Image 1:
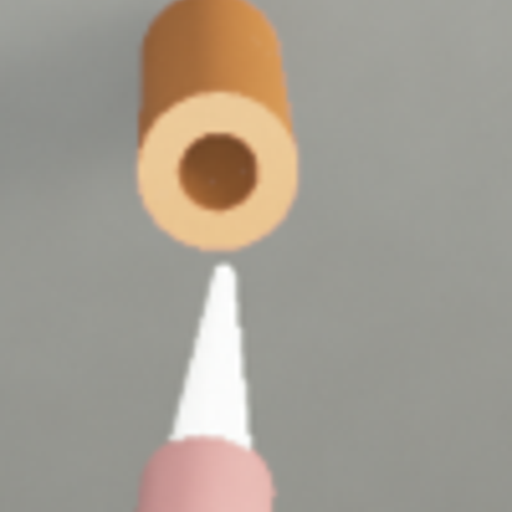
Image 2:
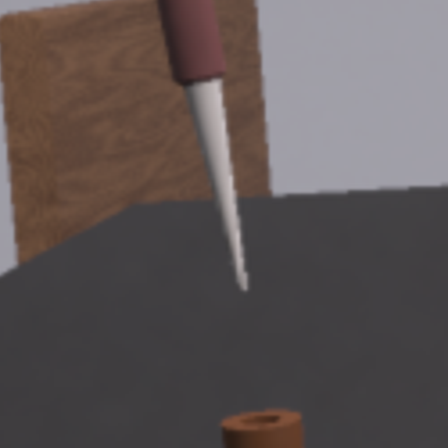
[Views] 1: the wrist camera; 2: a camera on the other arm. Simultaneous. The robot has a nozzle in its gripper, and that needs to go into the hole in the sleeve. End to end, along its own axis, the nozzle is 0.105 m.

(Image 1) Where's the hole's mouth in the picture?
(218, 172)
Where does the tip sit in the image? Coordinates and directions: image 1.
(223, 272)
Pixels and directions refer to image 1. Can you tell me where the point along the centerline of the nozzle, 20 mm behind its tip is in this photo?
(213, 402)
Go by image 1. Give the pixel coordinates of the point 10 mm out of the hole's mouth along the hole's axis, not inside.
(221, 211)
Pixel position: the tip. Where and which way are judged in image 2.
(242, 288)
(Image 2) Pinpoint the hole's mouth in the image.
(261, 420)
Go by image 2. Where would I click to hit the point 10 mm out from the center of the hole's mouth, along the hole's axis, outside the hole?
(256, 354)
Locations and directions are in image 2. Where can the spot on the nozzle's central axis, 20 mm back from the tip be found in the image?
(216, 156)
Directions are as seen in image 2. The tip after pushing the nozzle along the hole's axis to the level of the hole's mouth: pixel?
(253, 421)
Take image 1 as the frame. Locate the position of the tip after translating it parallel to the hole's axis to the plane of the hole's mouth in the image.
(217, 188)
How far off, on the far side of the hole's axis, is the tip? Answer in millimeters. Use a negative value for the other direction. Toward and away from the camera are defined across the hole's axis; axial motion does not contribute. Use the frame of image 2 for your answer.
0
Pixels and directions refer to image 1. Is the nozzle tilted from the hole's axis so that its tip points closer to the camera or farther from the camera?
Closer
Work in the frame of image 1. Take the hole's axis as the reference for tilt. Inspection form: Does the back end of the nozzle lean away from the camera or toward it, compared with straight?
The back end leans 6° away from the camera.
